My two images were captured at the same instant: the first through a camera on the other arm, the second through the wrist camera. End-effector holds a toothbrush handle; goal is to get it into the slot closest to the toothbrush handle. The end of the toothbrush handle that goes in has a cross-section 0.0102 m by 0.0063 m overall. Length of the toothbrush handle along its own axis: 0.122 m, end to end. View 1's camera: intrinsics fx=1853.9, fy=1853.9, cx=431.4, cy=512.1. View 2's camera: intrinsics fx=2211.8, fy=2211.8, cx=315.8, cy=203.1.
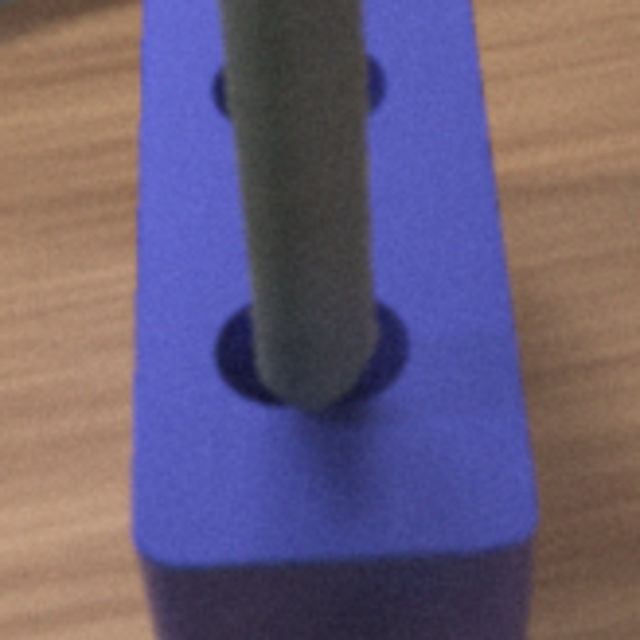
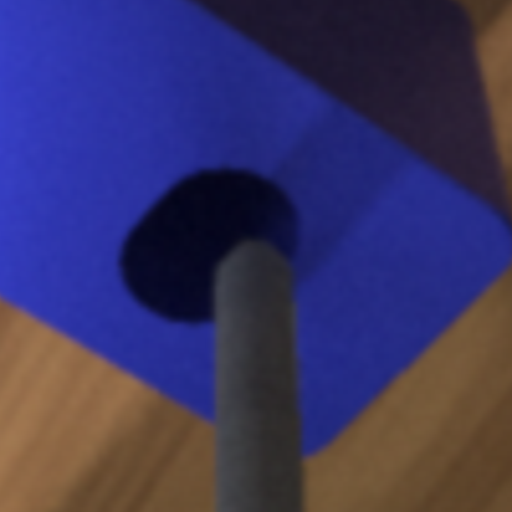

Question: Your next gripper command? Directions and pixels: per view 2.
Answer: Roll the toothbrush handle 37° clockwise, as seen from its rear end. Shift the toothbrush handle 3.6 mm left and 2.3 mm closer to the camera. Then slide it straight in.
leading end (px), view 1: (320, 386)
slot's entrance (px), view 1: (312, 348)
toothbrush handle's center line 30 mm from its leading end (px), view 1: (299, 104)
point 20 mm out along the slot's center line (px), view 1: (298, 172)
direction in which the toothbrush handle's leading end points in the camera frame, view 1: [0.00, 0.59, 0.81]
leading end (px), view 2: (254, 271)
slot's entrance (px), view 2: (209, 247)
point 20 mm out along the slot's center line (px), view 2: (210, 400)
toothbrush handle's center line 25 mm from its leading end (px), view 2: (258, 466)
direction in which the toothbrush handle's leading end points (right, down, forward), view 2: [-0.03, -0.54, 0.84]
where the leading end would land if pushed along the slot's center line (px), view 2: (254, 269)
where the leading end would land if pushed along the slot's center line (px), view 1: (320, 387)
